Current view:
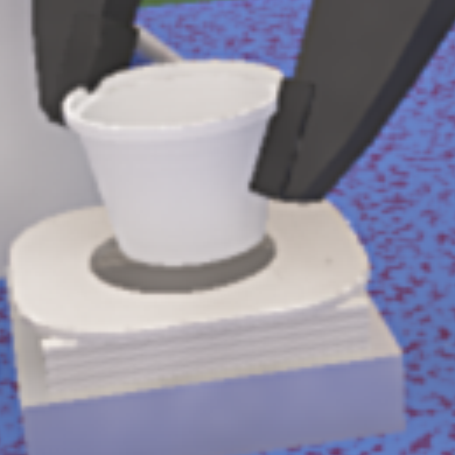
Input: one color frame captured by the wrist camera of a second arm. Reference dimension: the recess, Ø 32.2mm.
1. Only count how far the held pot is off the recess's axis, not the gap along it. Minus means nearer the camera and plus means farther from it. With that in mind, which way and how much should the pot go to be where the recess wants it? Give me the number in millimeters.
-3.5 mm
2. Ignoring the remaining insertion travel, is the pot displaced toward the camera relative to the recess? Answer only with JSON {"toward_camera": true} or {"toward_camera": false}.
{"toward_camera": false}
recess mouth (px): (182, 254)
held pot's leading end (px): (192, 236)
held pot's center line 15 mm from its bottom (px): (183, 153)
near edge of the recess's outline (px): (185, 293)
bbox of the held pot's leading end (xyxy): [120, 209, 265, 265]
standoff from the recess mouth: 1.8 mm
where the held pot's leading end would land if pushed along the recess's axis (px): (193, 245)
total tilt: 2.2°
